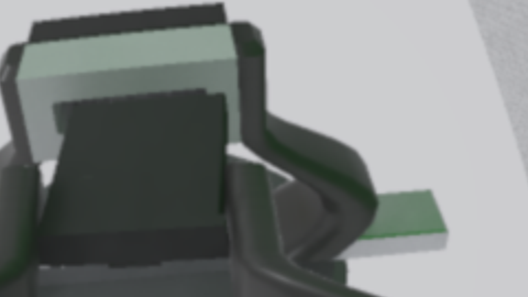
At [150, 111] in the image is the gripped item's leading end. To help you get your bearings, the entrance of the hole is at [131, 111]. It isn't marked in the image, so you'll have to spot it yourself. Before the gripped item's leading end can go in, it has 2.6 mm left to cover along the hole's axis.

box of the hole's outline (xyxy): [51, 87, 210, 135]
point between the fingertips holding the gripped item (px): [133, 183]
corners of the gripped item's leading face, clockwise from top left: [71, 104], [225, 91], [229, 119], [79, 131]
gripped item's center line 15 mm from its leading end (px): [139, 176]
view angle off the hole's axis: 30 deg
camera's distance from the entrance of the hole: 12.9 cm
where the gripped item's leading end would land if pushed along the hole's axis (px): [150, 103]
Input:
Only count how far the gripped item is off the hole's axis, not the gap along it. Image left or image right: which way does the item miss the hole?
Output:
Image right
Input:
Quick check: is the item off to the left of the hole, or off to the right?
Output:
It's off to the right.
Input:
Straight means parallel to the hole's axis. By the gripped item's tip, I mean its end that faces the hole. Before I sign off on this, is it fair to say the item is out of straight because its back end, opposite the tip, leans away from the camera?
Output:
Yes
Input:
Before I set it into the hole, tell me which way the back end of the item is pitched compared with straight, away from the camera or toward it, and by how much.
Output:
Away from the camera by 7°
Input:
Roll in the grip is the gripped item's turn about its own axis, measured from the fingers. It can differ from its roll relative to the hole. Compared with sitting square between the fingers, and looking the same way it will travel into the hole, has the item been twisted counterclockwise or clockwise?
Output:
counterclockwise
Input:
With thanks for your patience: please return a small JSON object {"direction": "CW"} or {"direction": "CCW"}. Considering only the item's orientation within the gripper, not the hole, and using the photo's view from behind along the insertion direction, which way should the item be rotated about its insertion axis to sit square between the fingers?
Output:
{"direction": "CW"}
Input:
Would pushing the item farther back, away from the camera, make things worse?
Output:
No
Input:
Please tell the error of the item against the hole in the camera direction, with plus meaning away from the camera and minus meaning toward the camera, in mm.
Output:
-1.5 mm
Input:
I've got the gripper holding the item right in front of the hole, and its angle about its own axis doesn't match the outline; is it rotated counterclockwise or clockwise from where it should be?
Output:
It's rotated 4° counterclockwise from where it should be.
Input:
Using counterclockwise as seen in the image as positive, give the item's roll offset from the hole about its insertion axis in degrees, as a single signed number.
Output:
4
